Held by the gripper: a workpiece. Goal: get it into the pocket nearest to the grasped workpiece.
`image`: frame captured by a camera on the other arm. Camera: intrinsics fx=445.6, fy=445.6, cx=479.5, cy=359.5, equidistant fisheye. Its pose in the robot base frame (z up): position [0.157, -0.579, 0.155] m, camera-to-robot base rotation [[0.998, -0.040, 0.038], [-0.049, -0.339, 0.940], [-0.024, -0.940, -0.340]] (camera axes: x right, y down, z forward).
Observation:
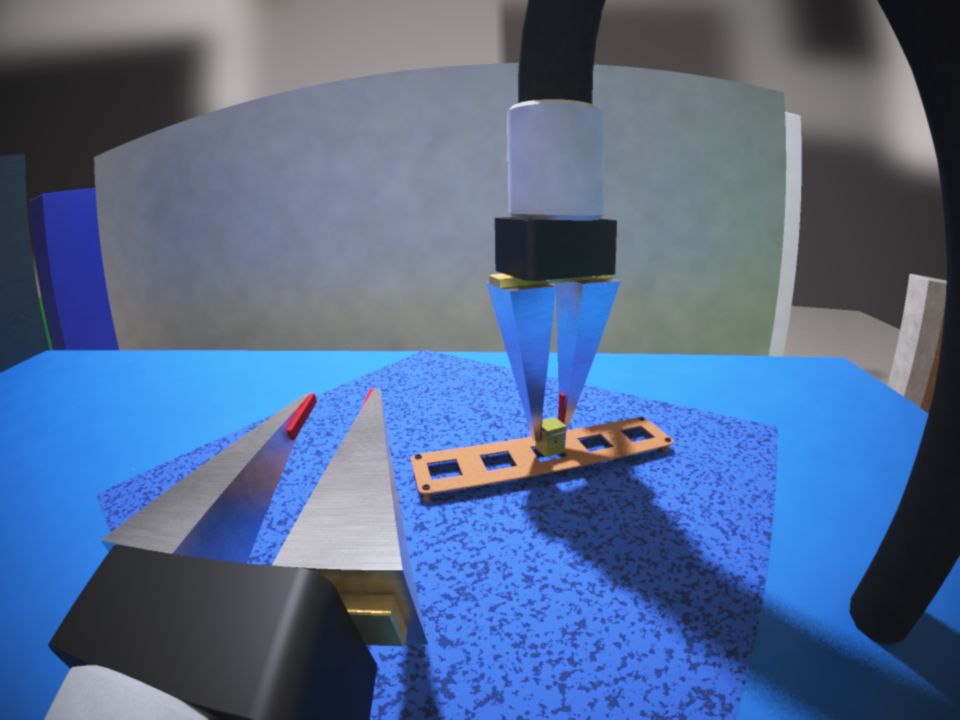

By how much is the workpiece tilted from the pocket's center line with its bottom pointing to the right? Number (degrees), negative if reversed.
0

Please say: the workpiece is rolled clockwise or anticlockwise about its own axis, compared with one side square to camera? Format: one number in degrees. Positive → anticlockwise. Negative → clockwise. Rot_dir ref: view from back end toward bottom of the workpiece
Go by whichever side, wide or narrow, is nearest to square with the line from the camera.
33

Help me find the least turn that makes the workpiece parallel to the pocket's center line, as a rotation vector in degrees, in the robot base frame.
[0, 0, 0]

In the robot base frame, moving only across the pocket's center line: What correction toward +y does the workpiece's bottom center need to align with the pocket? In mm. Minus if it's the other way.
0.5

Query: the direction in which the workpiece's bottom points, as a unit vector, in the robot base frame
[0.00, 0.00, -1.00]

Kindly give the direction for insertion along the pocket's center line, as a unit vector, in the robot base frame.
[0.00, 0.00, -1.00]
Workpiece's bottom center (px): [549, 450]
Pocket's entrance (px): [548, 451]
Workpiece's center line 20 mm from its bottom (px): [551, 426]
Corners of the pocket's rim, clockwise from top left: [529, 446], [556, 441], [568, 456], [540, 461]
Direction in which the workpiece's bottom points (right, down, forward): [0.02, 0.94, 0.34]
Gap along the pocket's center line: 1.4 mm
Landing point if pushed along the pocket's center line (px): [549, 451]
